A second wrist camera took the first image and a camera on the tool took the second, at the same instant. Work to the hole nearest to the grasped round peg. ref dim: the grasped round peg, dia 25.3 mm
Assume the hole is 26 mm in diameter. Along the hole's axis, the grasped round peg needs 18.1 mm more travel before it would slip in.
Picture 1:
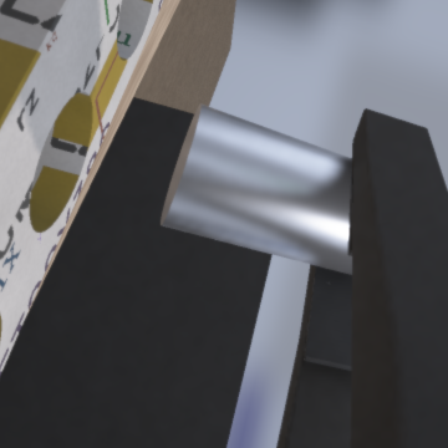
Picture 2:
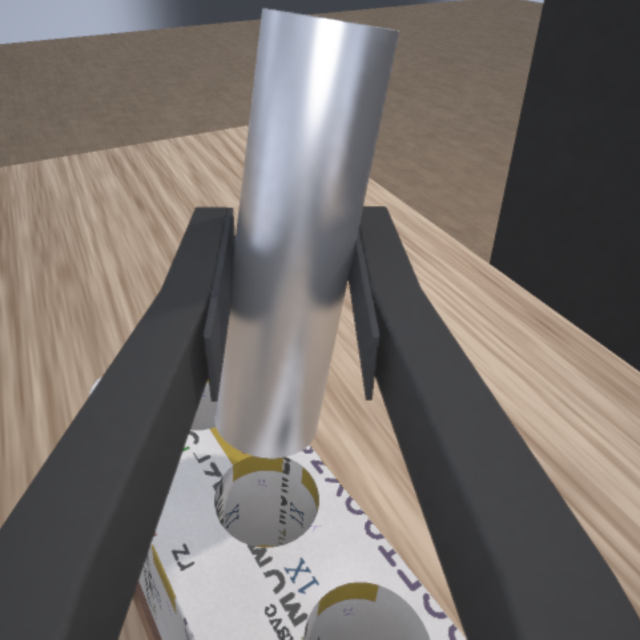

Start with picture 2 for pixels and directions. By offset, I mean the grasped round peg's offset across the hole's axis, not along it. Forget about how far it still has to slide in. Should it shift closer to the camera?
Yes

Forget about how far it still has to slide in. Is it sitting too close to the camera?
No

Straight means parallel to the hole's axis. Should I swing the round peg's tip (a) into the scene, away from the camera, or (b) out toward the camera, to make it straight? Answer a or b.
a

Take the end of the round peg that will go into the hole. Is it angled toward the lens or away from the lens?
Toward the lens

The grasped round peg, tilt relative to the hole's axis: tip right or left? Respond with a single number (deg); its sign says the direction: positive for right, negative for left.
-6

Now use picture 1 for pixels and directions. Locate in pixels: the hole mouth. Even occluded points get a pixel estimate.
[64, 162]

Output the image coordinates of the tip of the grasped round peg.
[180, 164]

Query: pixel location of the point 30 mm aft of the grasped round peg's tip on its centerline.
[317, 206]

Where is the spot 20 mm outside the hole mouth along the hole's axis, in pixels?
[179, 193]

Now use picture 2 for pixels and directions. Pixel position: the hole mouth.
[267, 497]

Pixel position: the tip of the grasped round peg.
[266, 419]

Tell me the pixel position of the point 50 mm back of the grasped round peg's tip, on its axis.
[296, 232]

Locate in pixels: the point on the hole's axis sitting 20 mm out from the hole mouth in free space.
[269, 441]

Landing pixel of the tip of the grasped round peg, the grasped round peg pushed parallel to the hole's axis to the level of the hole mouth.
[264, 468]

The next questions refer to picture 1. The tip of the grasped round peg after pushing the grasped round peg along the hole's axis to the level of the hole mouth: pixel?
[83, 135]
